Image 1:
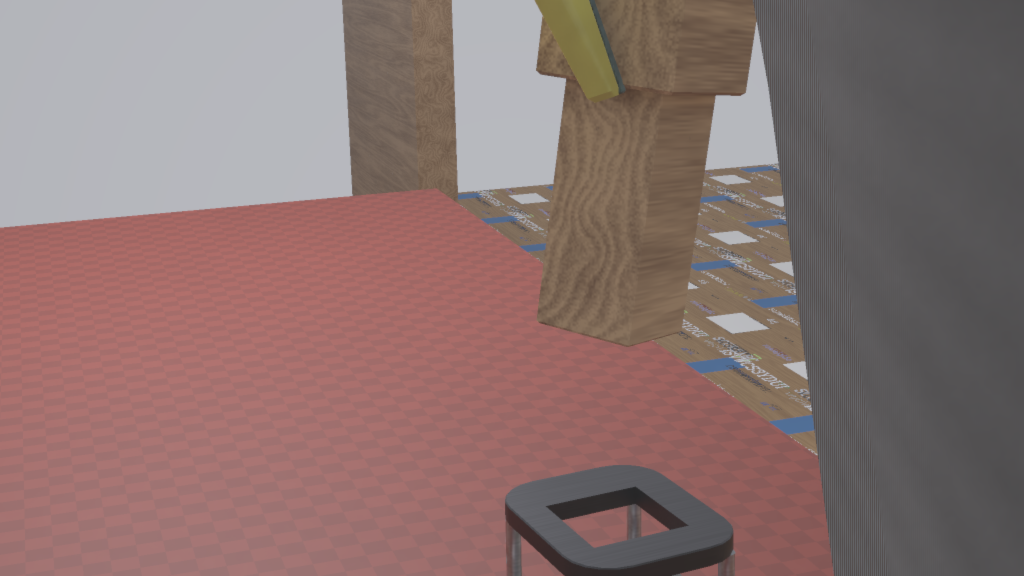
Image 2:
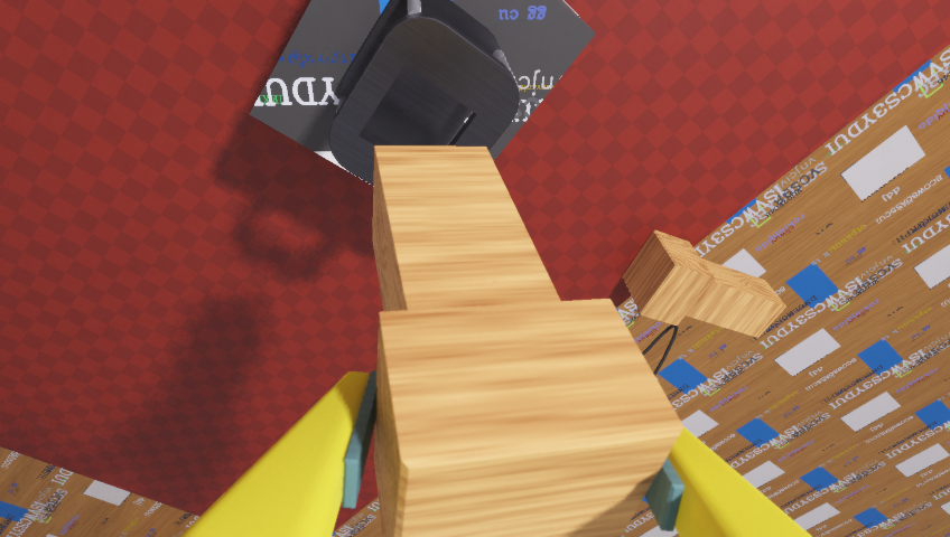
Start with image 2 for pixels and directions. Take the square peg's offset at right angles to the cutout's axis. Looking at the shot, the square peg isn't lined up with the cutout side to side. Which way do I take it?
Left

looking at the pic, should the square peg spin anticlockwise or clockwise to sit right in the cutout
clockwise

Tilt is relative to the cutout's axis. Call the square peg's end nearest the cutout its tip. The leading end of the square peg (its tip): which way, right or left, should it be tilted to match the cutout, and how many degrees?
Right, 7°

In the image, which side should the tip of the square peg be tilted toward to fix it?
Right

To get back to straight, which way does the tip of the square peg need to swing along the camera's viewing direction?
Away from the camera

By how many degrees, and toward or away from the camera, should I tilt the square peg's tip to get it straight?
5 degrees, away from the camera.

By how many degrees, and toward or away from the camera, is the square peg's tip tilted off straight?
5 degrees, toward the camera.

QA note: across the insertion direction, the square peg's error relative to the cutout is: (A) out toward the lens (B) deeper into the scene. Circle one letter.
A

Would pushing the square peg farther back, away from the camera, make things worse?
No

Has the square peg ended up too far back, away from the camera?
No
